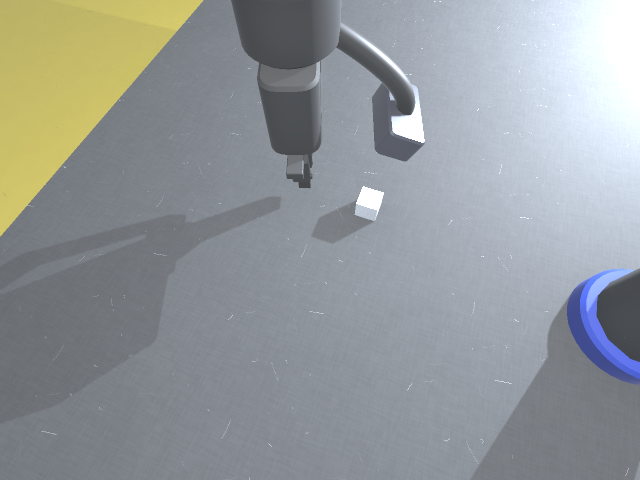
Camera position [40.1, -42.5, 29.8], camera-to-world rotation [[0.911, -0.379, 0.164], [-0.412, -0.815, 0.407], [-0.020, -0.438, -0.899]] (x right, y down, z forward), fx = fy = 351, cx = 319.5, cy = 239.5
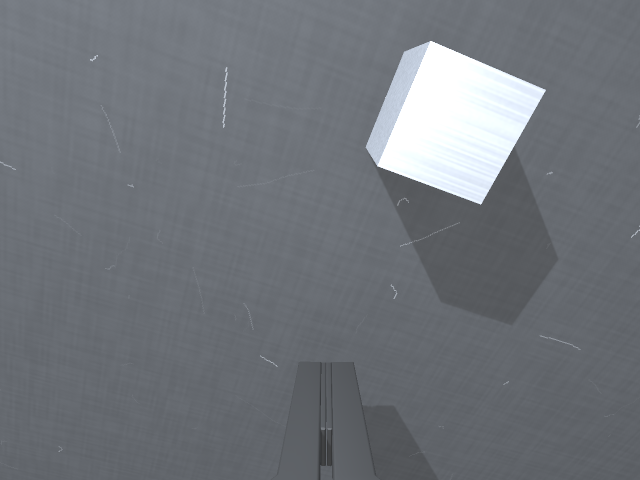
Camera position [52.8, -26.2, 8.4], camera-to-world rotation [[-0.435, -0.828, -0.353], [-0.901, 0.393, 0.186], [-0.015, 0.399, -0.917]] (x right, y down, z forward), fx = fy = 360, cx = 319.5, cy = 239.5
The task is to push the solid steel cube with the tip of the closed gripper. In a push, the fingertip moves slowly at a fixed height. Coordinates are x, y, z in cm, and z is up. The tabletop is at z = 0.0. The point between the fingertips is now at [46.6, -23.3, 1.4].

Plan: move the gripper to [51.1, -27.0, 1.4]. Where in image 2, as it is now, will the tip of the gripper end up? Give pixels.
[401, 152]

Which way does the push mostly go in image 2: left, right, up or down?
up

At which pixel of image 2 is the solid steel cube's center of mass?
[440, 123]

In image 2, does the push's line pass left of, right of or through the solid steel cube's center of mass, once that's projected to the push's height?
Left of it

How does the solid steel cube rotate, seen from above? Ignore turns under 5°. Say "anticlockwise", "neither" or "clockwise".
clockwise

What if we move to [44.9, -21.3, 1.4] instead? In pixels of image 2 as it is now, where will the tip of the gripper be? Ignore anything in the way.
[288, 441]

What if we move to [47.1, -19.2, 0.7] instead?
[189, 394]

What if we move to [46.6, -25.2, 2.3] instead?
[405, 380]

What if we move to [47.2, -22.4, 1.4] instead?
[281, 372]
